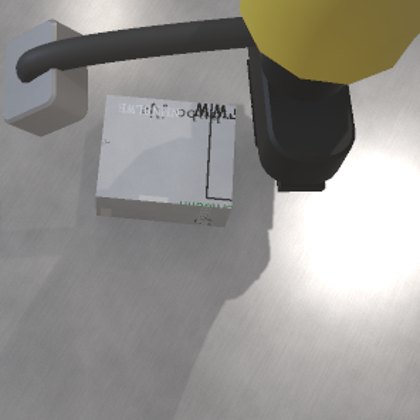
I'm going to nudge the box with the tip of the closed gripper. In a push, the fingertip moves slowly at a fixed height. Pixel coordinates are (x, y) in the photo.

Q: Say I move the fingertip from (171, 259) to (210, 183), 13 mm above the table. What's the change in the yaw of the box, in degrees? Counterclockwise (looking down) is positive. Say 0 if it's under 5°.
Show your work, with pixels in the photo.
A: In the photo, it goes mostly up.
The center of mass is at (165, 161).
The push's line passes right of the center of mass.
Pushing up, right of the center of mass, turns it counterclockwise.
Answer: 29
